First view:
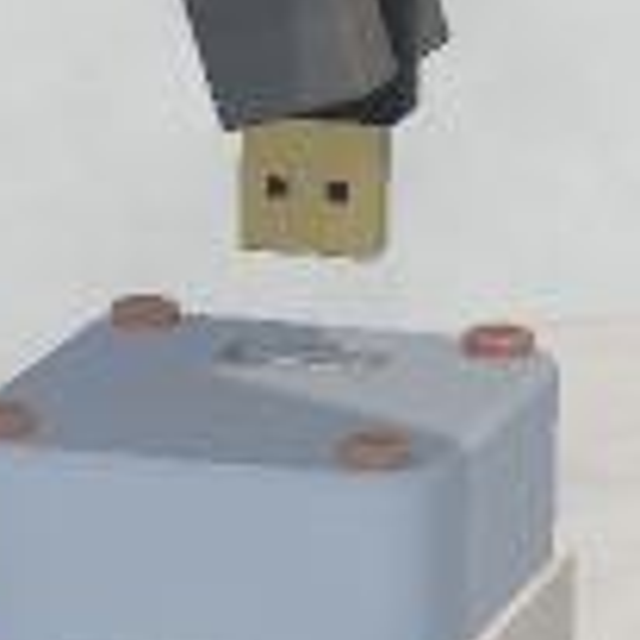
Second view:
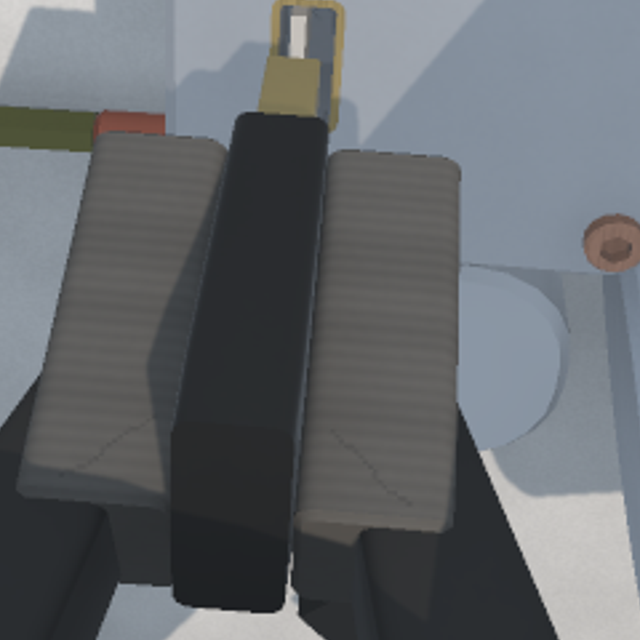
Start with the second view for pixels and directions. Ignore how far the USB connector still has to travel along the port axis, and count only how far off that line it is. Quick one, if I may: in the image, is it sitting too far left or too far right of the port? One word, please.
left

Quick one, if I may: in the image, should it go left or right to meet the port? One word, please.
right
